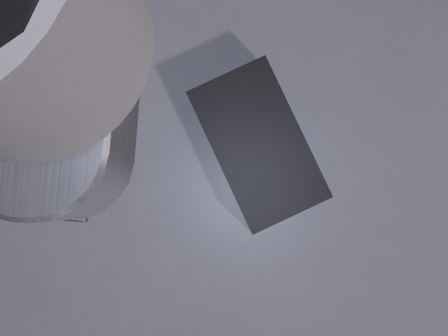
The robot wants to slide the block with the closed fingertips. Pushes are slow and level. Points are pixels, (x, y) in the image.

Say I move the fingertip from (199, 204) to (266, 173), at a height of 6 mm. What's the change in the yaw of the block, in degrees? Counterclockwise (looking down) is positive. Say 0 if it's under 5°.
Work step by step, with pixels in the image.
In the image, it goes mostly right.
The center of mass is at (258, 146).
The push's line passes below the center of mass.
Pushing right, below the center of mass, turns it counterclockwise.
Answer: 26
